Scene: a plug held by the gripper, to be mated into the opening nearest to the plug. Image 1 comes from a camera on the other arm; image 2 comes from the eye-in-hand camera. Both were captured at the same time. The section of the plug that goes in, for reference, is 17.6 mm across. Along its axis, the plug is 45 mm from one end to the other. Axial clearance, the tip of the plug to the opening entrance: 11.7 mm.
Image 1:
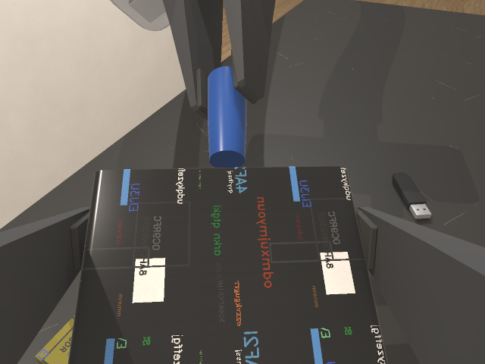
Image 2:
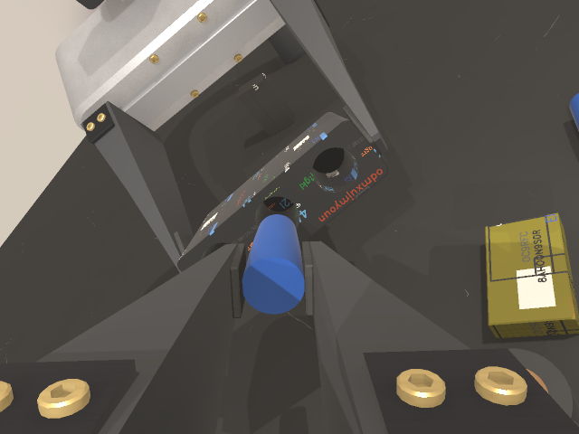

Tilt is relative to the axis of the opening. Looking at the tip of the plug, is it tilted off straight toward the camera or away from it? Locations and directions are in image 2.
Toward
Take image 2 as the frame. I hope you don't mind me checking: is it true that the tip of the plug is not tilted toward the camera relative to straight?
No
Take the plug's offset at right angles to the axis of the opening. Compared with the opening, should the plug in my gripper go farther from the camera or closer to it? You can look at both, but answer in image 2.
It should go closer to the camera.
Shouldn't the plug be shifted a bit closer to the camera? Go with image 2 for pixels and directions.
Yes
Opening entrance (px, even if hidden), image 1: (224, 183)
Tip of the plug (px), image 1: (227, 160)
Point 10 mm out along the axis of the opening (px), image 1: (223, 161)
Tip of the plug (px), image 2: (277, 232)
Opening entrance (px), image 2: (277, 218)
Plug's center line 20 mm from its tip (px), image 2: (275, 252)
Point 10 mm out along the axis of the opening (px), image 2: (276, 224)
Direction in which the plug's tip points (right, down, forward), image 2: [0.01, -0.31, 0.95]
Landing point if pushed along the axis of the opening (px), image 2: (277, 224)
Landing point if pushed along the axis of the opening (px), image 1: (228, 185)
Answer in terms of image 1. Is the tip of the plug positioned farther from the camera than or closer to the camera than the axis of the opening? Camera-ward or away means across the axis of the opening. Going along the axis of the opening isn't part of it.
Farther
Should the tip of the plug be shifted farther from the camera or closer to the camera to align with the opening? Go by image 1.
Closer
